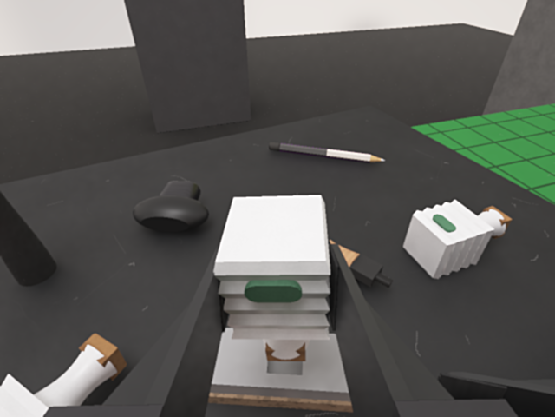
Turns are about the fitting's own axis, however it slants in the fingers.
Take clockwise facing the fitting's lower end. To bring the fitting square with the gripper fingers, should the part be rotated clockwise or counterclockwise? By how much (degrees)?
Clockwise, 4°
